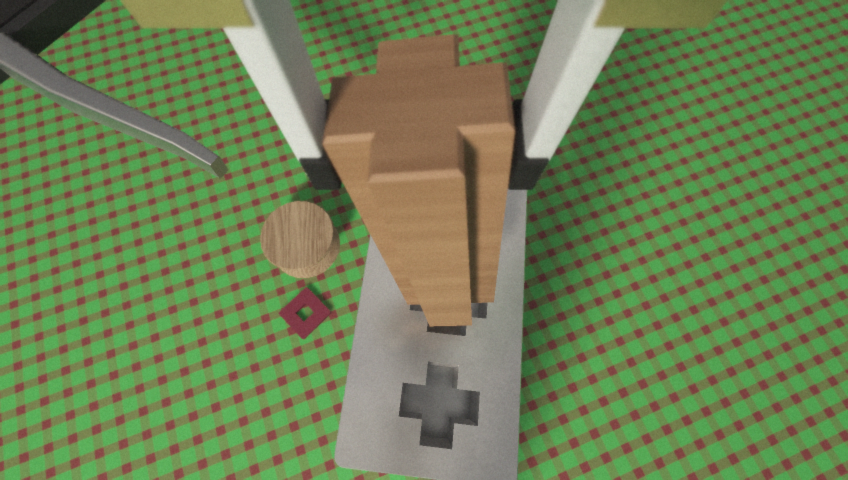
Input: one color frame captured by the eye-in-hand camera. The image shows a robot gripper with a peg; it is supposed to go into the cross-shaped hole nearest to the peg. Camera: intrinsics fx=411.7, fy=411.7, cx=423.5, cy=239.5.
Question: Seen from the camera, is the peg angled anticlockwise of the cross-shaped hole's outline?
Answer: Yes

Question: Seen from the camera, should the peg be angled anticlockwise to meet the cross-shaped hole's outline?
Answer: No

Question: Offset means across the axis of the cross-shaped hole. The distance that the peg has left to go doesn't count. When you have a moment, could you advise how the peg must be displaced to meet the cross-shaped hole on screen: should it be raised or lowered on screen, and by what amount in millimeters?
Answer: Raised, 1.0 mm

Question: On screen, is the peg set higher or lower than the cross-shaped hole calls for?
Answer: lower

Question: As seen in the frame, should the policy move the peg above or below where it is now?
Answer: Above

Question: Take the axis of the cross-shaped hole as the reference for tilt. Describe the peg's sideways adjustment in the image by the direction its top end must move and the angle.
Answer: Right, 7°

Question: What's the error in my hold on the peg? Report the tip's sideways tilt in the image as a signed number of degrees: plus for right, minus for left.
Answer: 7°

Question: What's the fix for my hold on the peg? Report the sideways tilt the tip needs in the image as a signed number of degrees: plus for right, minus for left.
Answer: -7°

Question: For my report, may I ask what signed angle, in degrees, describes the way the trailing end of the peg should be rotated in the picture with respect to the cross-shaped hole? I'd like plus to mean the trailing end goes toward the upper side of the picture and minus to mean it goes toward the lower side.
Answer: -7°

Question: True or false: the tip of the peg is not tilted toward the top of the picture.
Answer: True

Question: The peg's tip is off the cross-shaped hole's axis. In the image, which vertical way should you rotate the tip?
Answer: Up

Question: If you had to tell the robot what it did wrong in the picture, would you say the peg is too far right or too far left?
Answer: I'd say it's too far left.
